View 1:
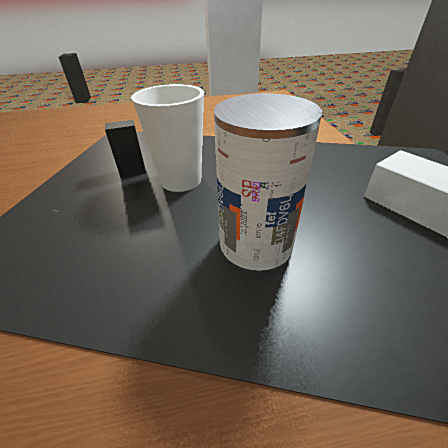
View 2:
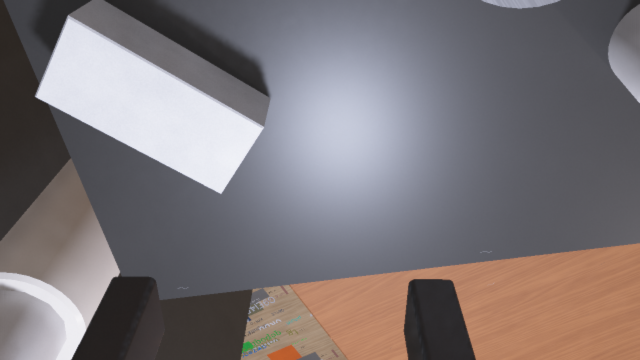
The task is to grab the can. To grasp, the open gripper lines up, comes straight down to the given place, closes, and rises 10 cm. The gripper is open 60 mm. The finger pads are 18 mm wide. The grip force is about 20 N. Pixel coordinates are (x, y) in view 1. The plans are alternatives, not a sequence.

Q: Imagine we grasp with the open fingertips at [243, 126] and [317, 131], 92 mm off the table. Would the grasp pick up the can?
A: No

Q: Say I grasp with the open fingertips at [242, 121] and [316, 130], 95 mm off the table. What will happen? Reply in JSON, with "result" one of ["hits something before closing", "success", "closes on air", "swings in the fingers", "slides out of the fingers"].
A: {"result": "closes on air"}
